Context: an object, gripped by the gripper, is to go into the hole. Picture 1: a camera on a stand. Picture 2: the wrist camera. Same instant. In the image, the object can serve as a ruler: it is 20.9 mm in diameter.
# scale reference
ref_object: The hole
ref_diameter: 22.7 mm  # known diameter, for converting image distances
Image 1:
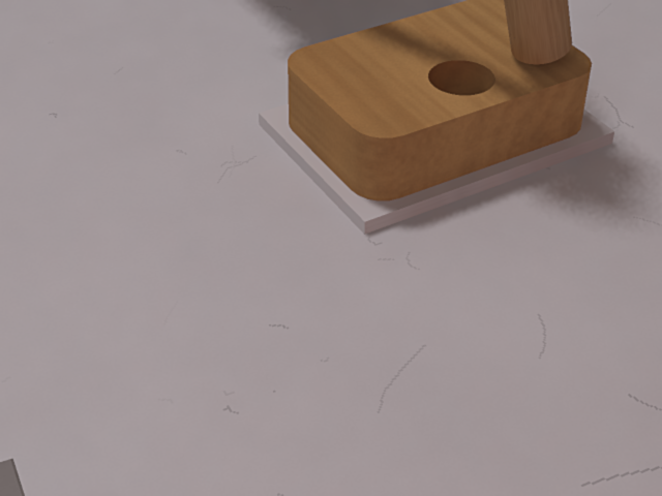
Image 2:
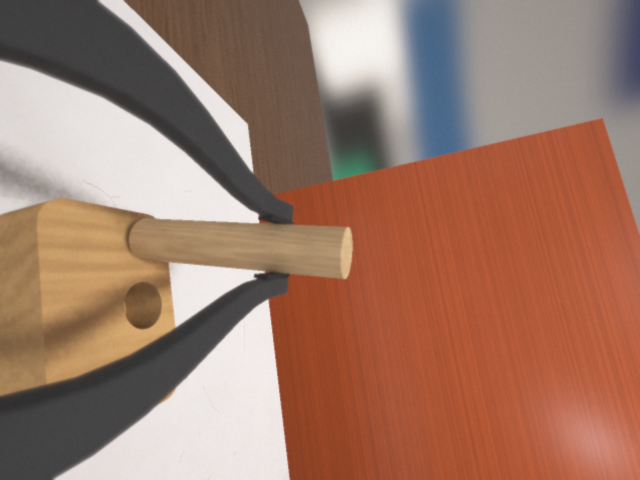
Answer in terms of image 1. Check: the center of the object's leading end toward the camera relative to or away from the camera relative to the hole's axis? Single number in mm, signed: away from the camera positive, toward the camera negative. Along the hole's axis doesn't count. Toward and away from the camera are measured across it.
19

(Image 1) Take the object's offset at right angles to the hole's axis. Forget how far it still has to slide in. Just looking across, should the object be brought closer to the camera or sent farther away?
closer

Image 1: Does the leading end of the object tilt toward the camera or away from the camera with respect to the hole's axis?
away

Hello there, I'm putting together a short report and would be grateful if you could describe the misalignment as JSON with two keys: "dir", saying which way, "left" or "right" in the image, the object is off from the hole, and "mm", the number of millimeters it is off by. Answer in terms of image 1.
{"dir": "right", "mm": 26}
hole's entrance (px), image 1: (461, 77)
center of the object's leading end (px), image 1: (541, 45)
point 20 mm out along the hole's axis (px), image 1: (466, 24)
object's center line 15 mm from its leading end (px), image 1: (537, 9)
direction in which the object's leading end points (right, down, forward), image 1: [0.22, 0.70, 0.68]
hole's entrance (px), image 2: (144, 305)
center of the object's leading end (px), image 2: (147, 239)
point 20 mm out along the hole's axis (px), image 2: (179, 299)
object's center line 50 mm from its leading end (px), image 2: (235, 245)
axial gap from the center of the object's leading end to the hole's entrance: 4 mm
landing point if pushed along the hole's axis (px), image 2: (140, 240)
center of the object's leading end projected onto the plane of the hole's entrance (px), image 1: (540, 56)
